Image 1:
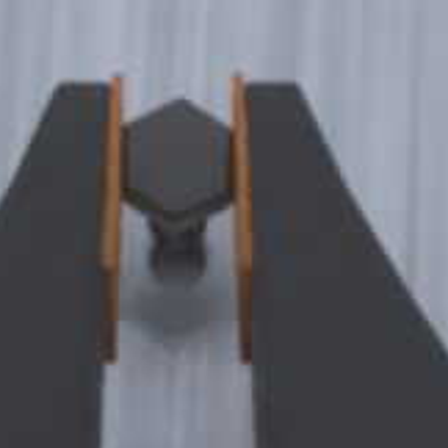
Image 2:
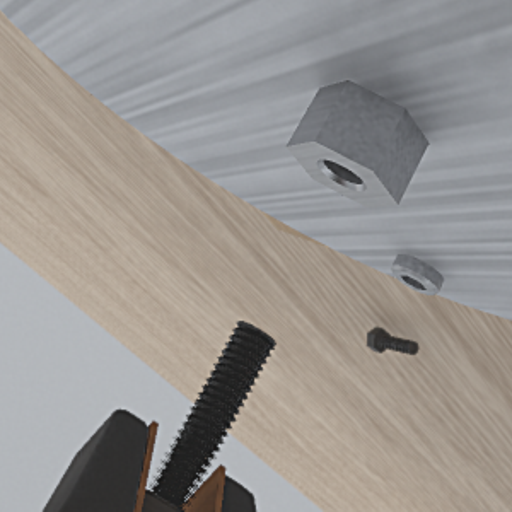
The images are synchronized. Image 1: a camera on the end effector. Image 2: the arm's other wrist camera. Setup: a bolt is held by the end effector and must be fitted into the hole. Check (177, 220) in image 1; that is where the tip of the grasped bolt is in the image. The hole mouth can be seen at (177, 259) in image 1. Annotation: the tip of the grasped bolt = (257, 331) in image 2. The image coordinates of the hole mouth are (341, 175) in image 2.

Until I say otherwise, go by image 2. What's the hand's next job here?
It's lined up and straight, so push it straight in.
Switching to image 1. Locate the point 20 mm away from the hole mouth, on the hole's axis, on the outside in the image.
(177, 206)
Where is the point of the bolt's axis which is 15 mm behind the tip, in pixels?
(177, 172)
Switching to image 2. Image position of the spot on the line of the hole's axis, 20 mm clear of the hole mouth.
(231, 378)
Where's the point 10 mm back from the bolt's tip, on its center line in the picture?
(196, 444)
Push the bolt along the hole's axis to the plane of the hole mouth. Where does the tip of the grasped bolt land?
(341, 175)
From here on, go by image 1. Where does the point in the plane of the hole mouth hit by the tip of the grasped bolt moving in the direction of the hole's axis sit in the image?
(177, 261)
